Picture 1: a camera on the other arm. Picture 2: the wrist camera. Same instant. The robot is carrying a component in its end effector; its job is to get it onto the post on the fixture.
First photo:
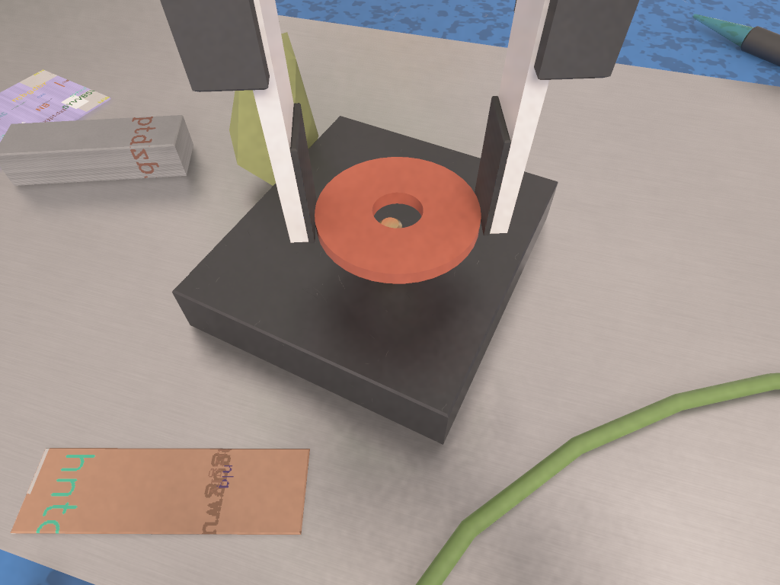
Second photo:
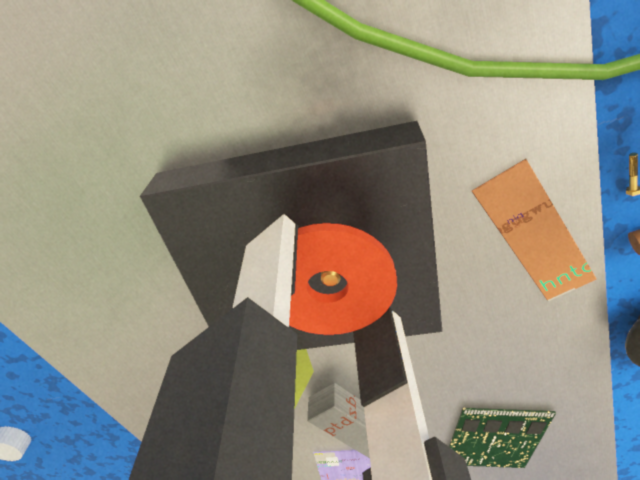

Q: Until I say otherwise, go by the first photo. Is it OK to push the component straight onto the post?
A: Yes. It's lined up and straight, so push it straight on.
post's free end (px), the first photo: (390, 223)
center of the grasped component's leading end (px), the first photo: (397, 220)
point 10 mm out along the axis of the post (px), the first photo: (389, 199)
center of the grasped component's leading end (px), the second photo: (327, 279)
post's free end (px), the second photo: (330, 280)
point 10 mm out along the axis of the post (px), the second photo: (330, 298)
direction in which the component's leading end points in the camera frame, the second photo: [0.03, -0.58, 0.81]
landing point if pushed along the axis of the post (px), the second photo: (327, 275)
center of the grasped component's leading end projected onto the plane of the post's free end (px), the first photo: (397, 224)
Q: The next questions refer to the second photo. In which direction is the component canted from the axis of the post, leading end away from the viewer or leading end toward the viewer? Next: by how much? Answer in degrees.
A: 0°
